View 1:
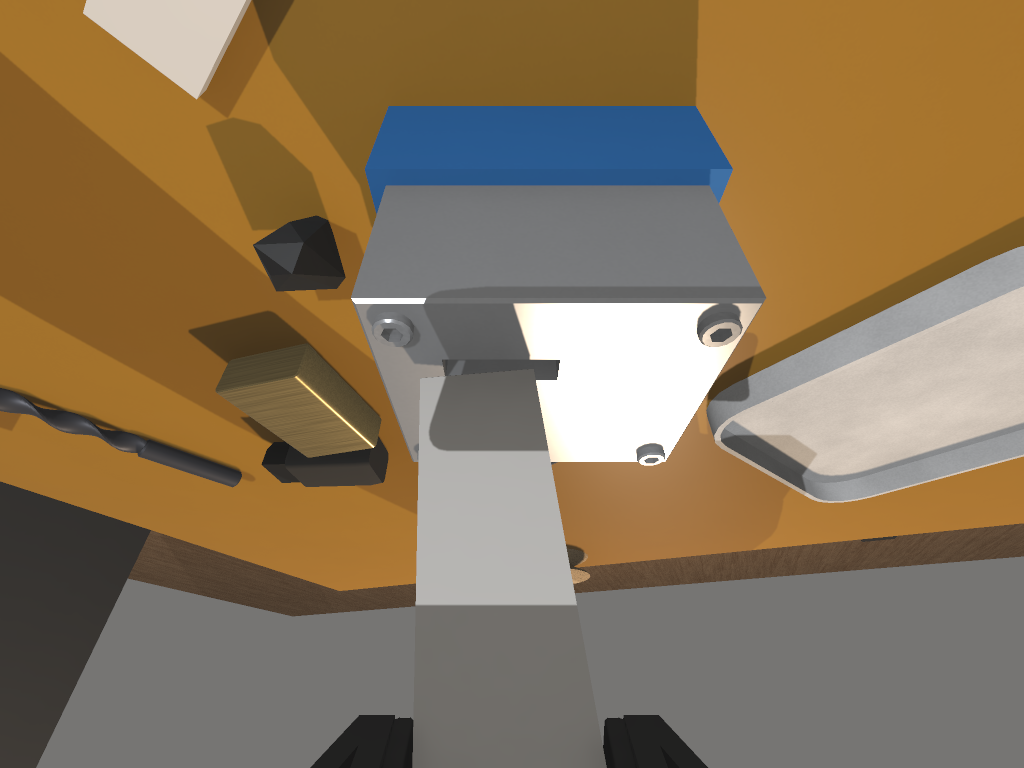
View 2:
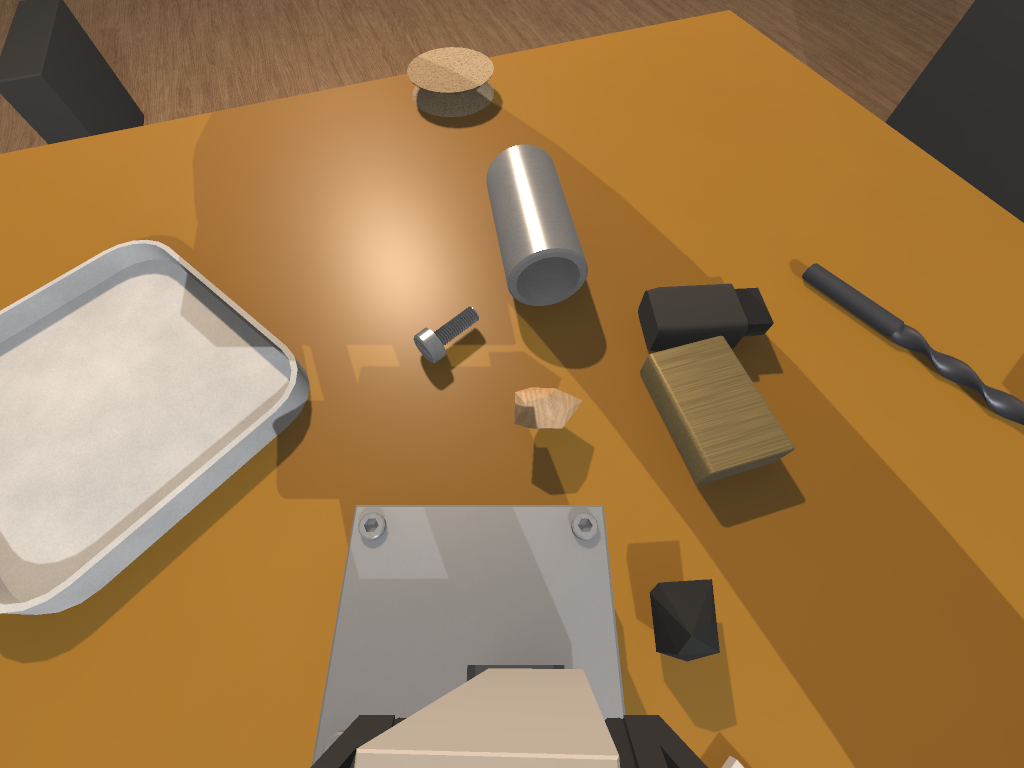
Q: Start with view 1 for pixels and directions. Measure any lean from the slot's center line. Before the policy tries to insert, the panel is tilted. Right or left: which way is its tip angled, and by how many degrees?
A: Left, 6 degrees
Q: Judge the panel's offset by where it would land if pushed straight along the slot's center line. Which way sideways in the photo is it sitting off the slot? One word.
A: left
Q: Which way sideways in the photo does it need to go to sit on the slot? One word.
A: right
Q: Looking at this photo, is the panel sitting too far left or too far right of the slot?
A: It's sitting too far left.
